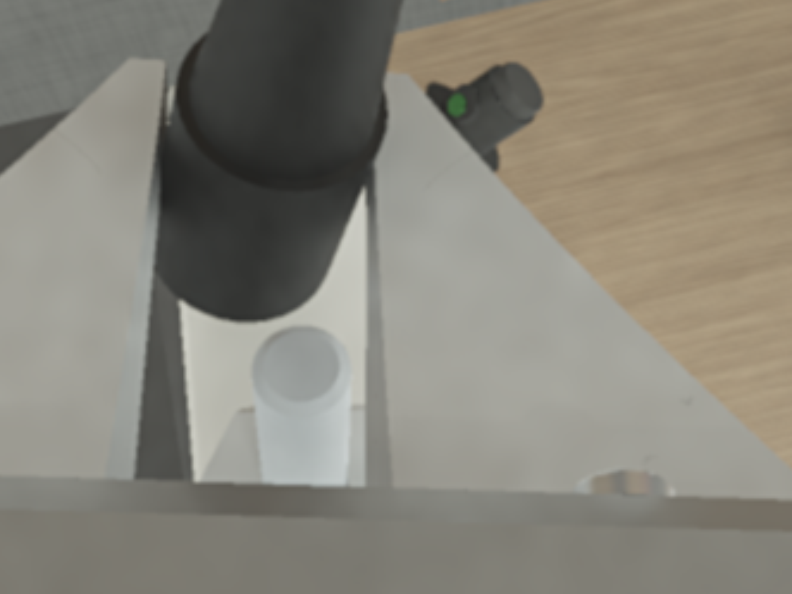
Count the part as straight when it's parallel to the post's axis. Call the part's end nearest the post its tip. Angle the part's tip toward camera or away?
away
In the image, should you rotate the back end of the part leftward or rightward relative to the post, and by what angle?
Leftward, 12°
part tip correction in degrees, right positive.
12
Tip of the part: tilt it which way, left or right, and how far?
12° to the right
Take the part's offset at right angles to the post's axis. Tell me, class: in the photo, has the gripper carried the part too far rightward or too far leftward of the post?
It has carried it too far leftward.
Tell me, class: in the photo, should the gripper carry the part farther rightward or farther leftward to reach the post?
It should carry it farther rightward.
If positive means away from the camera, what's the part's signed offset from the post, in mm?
+5.8 mm
